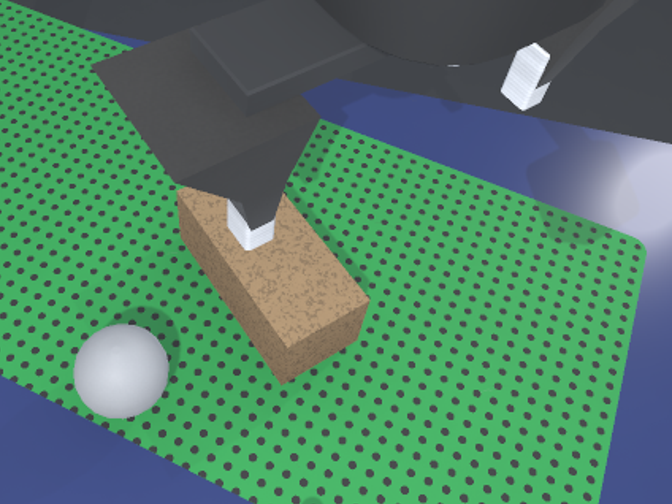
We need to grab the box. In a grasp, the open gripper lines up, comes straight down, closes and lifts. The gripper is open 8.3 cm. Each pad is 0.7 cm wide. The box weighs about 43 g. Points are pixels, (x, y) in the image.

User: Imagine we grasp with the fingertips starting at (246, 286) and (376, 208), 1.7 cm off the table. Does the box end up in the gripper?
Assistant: No
